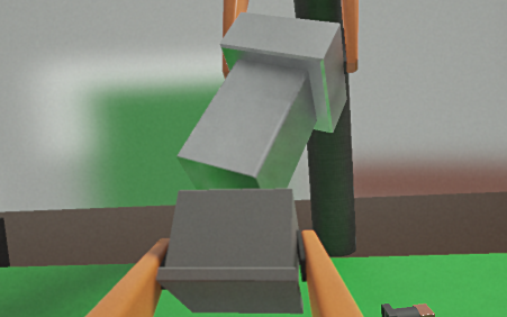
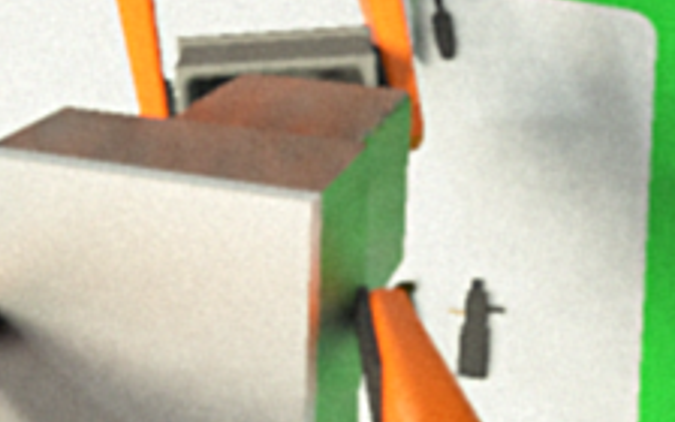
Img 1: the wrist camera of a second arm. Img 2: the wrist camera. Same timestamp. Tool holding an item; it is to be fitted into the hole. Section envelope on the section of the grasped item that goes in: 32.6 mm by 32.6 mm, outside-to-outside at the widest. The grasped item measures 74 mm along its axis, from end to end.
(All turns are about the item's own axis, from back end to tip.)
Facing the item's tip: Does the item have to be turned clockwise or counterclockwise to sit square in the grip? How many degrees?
Clockwise, 3 degrees

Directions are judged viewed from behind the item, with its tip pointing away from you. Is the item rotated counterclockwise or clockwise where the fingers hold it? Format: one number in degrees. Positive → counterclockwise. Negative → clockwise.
-3

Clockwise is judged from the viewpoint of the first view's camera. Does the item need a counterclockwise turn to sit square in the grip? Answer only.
No
